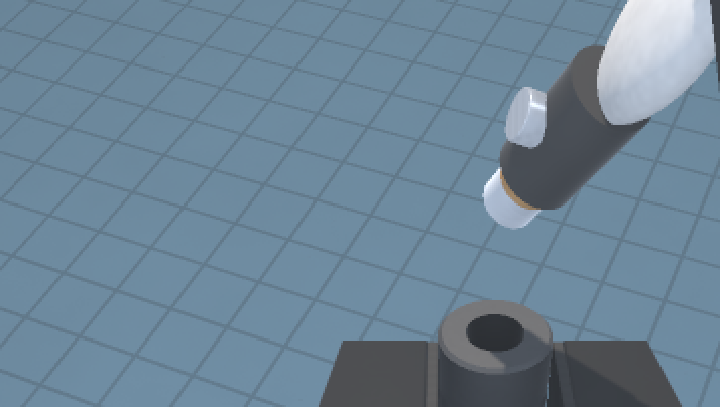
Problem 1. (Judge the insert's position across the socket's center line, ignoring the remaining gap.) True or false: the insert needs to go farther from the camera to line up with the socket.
False
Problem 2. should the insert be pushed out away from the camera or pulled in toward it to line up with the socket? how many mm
pulled in toward the camera, 2 mm
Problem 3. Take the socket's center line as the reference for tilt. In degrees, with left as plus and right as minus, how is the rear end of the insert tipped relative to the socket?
-26°
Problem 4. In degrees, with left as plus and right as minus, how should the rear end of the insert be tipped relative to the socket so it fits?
+26°
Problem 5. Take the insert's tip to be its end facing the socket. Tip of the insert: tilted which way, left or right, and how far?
26° to the left
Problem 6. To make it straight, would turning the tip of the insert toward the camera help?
Yes
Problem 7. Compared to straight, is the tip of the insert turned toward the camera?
No
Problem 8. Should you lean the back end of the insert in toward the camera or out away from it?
away
